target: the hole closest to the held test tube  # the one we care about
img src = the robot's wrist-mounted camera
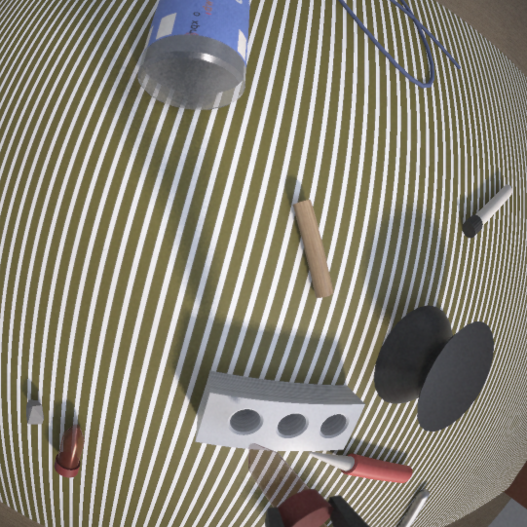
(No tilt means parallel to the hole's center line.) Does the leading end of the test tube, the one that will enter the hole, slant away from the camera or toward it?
toward
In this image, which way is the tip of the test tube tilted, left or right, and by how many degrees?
Left, 16 degrees
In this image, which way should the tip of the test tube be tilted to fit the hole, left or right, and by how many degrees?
Right, 16 degrees
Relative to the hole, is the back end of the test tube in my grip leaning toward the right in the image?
Yes
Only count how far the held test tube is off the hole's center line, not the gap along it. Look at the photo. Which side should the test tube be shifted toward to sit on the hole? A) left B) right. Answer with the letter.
A
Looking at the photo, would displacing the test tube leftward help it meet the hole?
Yes
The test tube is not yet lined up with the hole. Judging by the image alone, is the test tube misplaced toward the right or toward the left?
Toward the right
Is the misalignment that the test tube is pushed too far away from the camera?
Yes
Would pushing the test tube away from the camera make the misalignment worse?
Yes
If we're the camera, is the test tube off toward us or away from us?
away from us
